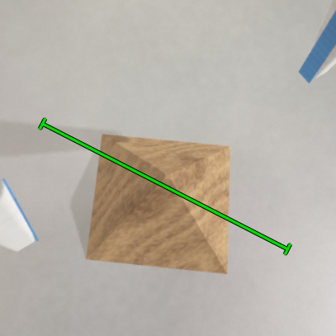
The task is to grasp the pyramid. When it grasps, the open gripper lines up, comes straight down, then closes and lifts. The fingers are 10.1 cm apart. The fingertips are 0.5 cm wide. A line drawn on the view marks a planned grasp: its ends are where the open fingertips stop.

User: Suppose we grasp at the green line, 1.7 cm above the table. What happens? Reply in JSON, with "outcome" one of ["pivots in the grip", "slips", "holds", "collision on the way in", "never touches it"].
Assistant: {"outcome": "slips"}
